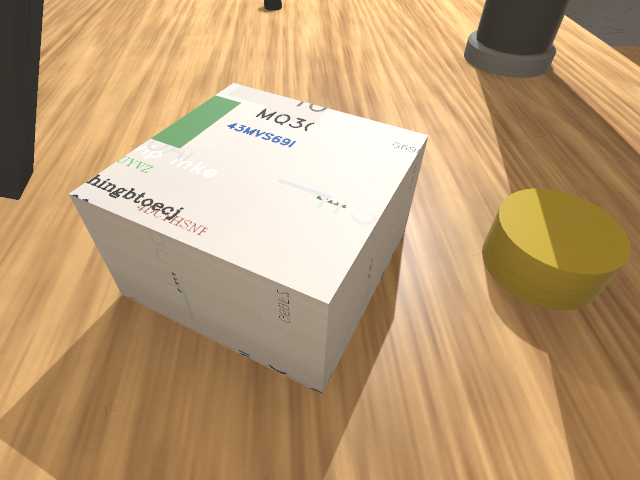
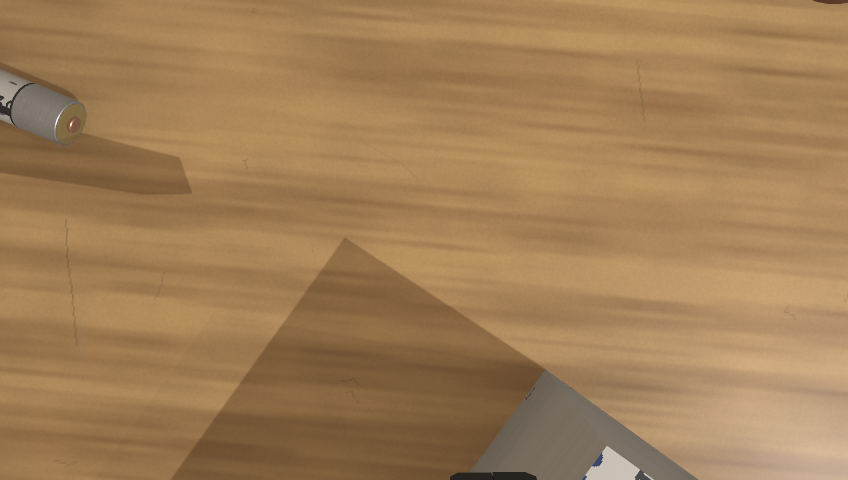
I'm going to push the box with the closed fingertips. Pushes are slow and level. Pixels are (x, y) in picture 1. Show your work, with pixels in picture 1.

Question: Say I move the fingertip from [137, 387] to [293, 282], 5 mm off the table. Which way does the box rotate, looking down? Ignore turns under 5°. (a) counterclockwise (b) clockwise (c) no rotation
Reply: Center of mass: [271, 216]
Looking along the push, its line passes 22 mm right of the center of mass.
Pushing on the right turns it counterclockwise.
Answer: a
